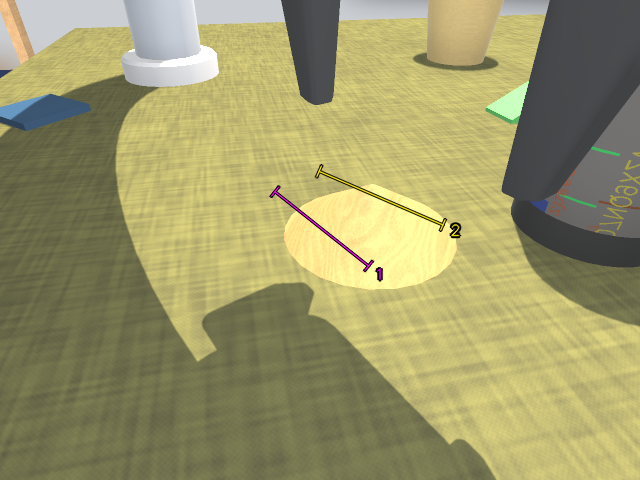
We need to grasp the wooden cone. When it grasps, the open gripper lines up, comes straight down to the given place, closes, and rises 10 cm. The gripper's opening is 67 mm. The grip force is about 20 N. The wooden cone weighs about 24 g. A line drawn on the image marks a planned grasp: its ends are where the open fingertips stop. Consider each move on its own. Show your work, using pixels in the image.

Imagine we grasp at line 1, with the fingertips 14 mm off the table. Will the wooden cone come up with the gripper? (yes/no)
Open fingertips: (274, 191) and (368, 265)
Way in: clear.
Between the pads: nothing. They close 5 mm short of it.
Answer: no

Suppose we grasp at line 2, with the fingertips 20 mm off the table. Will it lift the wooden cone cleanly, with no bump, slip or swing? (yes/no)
Open fingertips: (319, 171) and (442, 224)
Way in: clear.
The fingers overlap it by 4 mm from their tips.
They meet a corner or a slope.
That's too steep for friction to hold.
Answer: no
